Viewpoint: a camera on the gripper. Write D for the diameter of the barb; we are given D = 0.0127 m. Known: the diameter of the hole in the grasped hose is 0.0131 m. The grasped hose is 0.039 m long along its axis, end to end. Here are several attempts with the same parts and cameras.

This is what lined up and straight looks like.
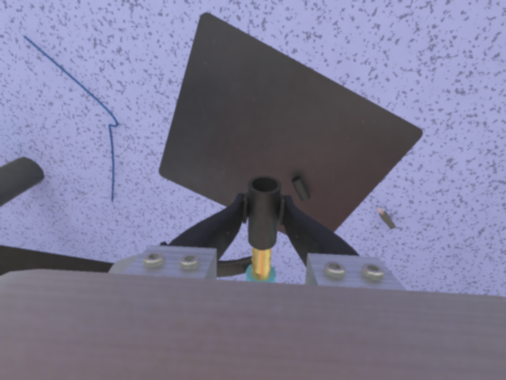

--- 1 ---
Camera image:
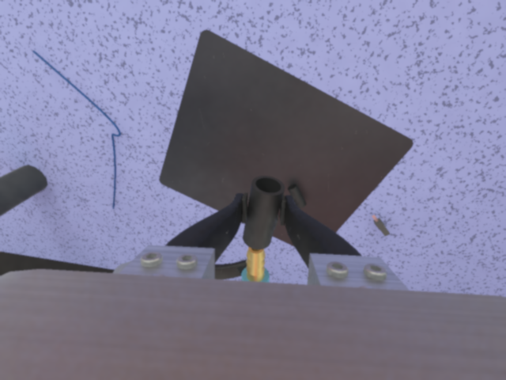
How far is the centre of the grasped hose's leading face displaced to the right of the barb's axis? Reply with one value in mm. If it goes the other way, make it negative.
0.3
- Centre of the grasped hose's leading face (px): (256, 238)
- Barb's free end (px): (256, 247)
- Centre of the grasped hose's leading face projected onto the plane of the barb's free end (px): (256, 256)

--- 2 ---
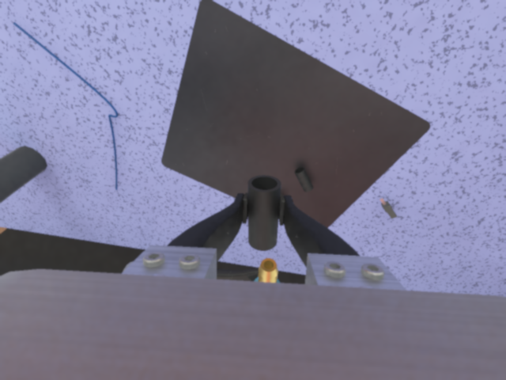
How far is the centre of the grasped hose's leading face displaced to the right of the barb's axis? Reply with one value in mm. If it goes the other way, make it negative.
-4.5
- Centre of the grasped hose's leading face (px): (262, 240)
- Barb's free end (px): (268, 264)
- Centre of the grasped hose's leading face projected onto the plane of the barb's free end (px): (261, 259)

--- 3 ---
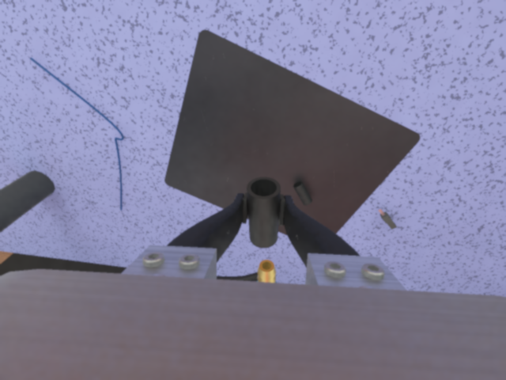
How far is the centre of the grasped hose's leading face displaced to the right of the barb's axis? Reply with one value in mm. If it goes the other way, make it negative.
-1.9
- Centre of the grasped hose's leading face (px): (263, 236)
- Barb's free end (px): (266, 265)
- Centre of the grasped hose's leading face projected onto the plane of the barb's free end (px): (263, 264)

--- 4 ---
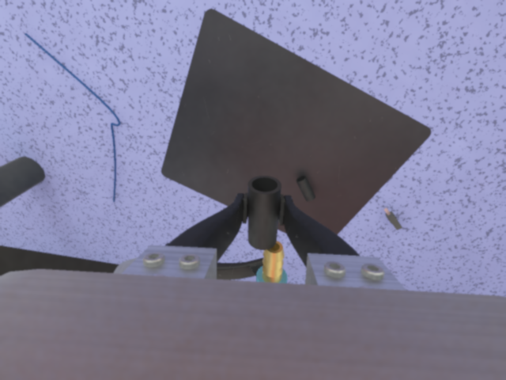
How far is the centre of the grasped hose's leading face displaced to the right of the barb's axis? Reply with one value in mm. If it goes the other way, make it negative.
-7.3
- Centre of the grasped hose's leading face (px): (262, 239)
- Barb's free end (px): (274, 246)
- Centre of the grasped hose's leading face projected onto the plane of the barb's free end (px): (262, 240)

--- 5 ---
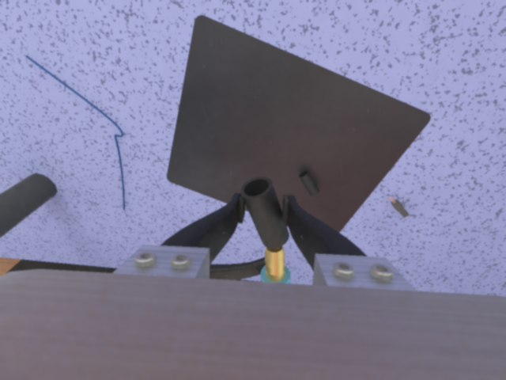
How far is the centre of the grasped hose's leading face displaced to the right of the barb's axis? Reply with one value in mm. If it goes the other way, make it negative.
0.7
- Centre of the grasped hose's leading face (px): (275, 237)
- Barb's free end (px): (274, 246)
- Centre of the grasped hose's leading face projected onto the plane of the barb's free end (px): (275, 243)

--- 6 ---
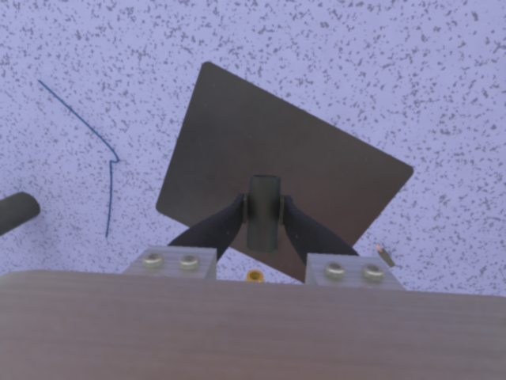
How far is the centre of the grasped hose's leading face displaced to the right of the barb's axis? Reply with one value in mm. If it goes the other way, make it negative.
3.2
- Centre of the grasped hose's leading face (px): (261, 246)
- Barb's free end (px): (254, 275)
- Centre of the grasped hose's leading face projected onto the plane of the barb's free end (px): (260, 274)

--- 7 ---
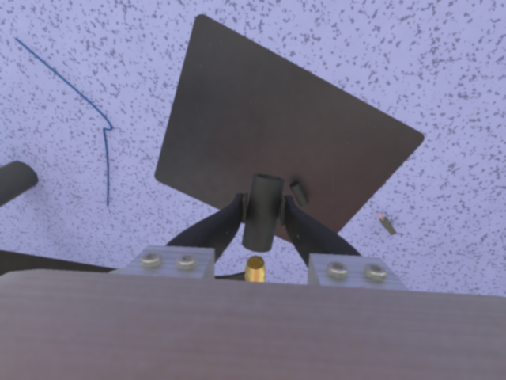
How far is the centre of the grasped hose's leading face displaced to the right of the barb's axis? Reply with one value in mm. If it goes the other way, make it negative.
0.3
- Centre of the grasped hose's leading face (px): (256, 245)
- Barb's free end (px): (255, 262)
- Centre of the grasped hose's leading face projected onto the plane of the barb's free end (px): (256, 256)
